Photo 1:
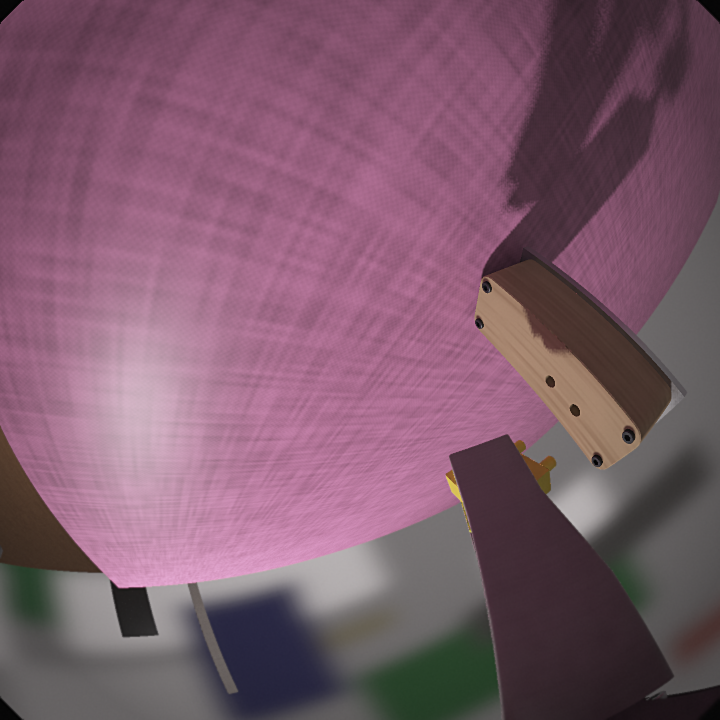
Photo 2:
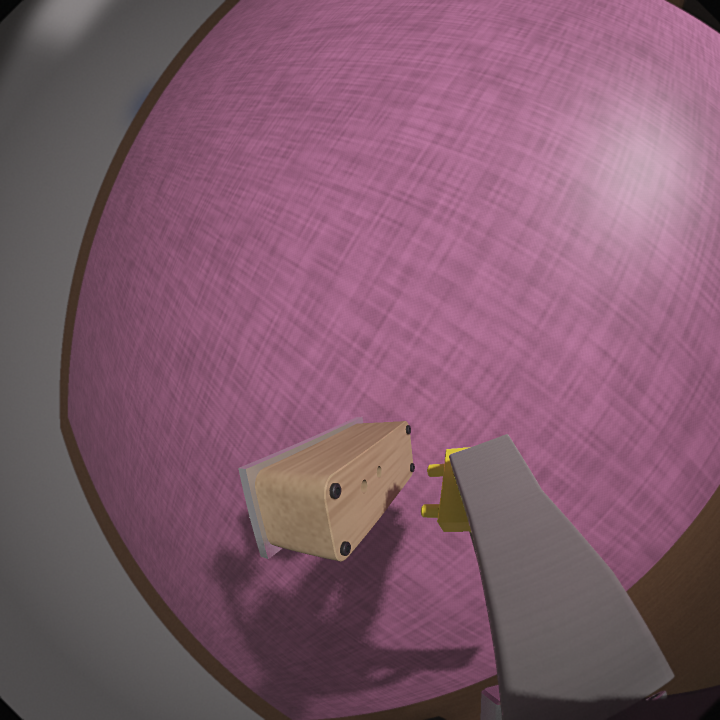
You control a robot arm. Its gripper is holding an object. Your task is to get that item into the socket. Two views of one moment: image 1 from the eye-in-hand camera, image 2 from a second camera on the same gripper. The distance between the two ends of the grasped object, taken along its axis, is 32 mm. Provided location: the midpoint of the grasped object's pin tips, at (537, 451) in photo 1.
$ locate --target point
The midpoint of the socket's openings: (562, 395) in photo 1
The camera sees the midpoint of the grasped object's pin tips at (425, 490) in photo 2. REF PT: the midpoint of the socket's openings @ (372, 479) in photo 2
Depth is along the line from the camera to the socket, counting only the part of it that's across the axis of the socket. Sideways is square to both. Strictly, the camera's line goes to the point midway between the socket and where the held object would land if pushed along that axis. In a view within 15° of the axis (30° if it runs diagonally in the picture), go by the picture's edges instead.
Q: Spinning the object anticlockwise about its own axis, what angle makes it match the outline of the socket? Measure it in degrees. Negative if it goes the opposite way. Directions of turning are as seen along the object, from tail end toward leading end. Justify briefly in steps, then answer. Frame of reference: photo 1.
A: Across its leading end, its midline runs from (518, 442) to (557, 462)
Matched to the socket, that would run from (520, 430) to (553, 473)
So it's rolled about 39° anticlockwise
Answer: -39
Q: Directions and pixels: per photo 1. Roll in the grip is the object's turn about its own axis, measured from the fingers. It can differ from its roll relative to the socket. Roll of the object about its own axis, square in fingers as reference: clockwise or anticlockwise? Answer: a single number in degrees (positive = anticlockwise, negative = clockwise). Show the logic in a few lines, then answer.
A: Across its leading end, its midline runs from (518, 442) to (557, 462)
Square in the fingers, that would run from (518, 438) to (557, 466)
So it's rolled about 10° anticlockwise
Answer: 10
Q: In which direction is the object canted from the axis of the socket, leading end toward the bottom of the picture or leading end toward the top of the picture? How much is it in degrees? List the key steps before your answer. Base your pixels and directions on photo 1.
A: Leading end at (537, 451)
10 mm back along its center line: (517, 467)
If it were straight, that would be at (517, 466)
The difference has a component of 1.0 px toward the bottom of the picture
At about 2.71 px/mm, that's 1.0 / 2.71 = 0.4 mm
Its tail end leans asin(0.4 / 10) = 2° that way, so its leading end points toward the top of the picture
Answer: up, 2°
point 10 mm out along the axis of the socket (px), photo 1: (547, 407)
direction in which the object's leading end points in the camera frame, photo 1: [0.88, -0.44, 0.16]
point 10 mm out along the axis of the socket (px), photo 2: (394, 479)
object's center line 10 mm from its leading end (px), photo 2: (452, 489)
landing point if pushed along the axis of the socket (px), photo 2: (360, 488)
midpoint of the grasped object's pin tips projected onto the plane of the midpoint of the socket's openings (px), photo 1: (579, 417)
